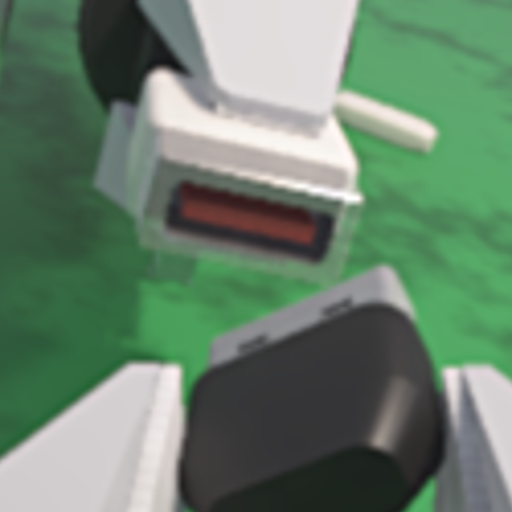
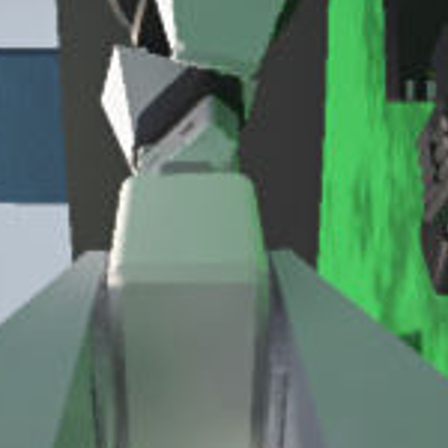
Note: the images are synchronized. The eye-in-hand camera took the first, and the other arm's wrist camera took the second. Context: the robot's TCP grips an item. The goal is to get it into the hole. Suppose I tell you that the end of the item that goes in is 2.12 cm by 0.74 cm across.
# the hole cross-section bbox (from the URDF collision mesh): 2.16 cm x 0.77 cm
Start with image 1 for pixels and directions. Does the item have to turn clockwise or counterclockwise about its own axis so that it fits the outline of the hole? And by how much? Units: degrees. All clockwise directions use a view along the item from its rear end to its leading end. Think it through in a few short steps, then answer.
Across its leading end, its midline runs from [221, 368] to [403, 290]
Matched to the hole, that would run from [212, 304] to [407, 354]
So it's rolled about 42° counterclockwise
Final answer: clockwise, 42°
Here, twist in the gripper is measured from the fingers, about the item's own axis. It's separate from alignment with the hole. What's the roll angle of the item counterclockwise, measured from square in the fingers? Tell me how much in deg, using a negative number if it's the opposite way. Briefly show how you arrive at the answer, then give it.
Across its leading end, its midline runs from [221, 368] to [403, 290]
Square in the fingers, that would run from [209, 329] to [412, 330]
So it's rolled about 27° counterclockwise
Final answer: 27
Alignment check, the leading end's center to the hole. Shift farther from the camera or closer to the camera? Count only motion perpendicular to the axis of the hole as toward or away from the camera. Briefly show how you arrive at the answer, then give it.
Image 1: leading end at [311, 330], hole at [250, 224]
Image 2: leading end at [184, 172], hole at [188, 230]
Let g be the gap along the axis, d the offset away from image 1's camera, and s the offset to the right in image 1
s ≈ 3.8 mm
In image 1 it looks 12.3 mm out along the axis: 0.4 g + 0.92 d - 0.03 s = 12.3
In image 2 it looks 10.0 mm out along the axis: 0.48 g - 0.41 d - 0.77 s = 10.0
Solving: g = 28.0 mm, d = 1.3 mm
Final answer: closer
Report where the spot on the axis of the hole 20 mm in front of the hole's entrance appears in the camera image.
[265, 294]
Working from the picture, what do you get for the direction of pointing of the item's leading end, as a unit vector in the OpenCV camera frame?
[0.02, -0.32, 0.95]
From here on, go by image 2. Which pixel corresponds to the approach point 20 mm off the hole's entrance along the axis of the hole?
[187, 171]
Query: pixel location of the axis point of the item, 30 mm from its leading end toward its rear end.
[190, 93]
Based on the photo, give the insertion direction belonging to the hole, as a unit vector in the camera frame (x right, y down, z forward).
[0.00, 0.29, -0.96]
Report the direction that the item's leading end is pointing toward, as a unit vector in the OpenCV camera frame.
[-0.04, 0.41, -0.91]
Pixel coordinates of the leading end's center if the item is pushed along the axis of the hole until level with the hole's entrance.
[184, 254]
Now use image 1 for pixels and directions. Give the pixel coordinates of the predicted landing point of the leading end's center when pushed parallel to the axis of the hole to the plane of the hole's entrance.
[281, 226]
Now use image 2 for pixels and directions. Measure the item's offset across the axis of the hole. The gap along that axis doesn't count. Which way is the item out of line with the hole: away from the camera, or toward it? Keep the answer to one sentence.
It is out of line away from the camera.
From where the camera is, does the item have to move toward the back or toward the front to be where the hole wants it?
front
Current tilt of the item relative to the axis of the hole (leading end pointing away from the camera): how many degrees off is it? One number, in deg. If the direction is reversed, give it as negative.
8
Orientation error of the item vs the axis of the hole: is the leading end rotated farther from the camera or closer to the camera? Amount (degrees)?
farther, 8°
